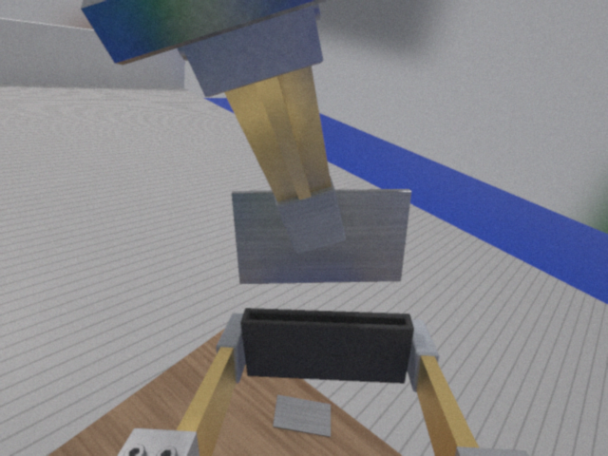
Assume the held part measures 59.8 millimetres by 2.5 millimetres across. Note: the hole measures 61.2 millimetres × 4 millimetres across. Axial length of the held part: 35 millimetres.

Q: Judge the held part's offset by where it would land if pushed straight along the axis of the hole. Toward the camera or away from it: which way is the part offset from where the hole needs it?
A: Away
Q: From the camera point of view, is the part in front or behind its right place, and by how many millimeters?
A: Behind, 2 mm
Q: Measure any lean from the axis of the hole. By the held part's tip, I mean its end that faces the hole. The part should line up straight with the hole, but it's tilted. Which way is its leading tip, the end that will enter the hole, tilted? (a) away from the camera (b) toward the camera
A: b
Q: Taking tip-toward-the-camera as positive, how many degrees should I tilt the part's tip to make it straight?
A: -4 degrees
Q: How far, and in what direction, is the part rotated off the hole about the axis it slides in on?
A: 5 degrees counterclockwise
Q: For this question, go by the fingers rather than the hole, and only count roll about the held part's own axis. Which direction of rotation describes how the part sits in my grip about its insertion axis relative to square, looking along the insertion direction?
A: Clockwise
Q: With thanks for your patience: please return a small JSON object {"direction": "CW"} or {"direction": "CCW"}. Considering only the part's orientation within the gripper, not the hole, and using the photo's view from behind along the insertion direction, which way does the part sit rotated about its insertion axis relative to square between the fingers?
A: {"direction": "CW"}
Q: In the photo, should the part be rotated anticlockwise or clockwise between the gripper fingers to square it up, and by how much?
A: It should be rotated 8° anticlockwise between the fingers.
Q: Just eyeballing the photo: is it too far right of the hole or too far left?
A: It's too far left.
